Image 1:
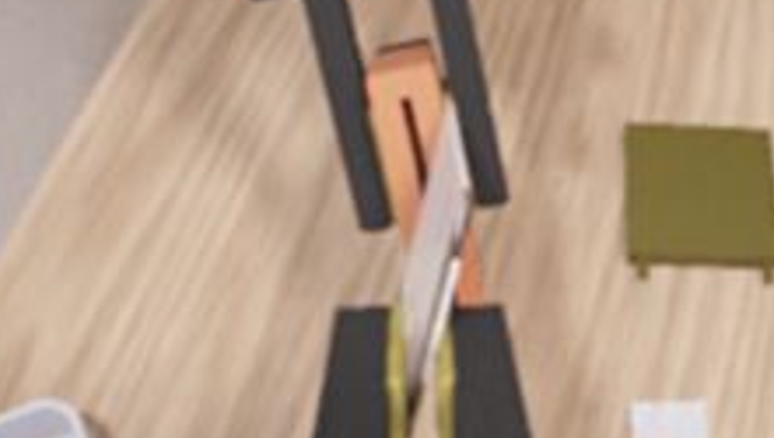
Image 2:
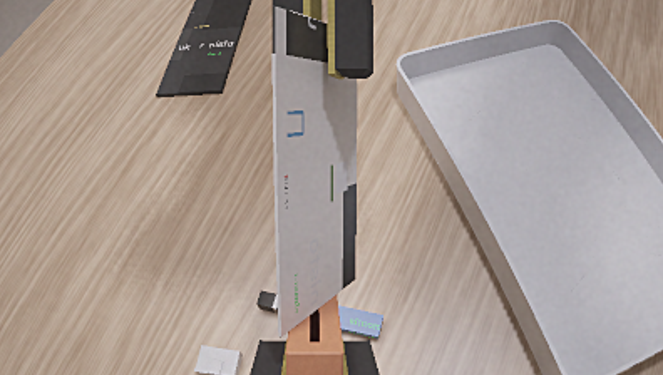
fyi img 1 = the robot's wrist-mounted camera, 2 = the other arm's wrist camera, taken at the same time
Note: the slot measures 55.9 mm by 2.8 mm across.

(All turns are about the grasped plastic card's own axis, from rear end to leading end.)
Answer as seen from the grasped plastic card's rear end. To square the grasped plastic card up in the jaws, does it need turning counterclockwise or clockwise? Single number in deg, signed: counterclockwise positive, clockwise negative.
14
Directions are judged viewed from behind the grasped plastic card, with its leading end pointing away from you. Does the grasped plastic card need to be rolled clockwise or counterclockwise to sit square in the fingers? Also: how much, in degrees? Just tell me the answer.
counterclockwise, 14°
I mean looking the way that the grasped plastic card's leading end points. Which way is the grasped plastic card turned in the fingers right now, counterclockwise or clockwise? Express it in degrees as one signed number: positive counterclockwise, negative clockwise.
-14
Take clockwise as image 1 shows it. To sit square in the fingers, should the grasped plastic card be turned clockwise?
no
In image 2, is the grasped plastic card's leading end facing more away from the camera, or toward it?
away
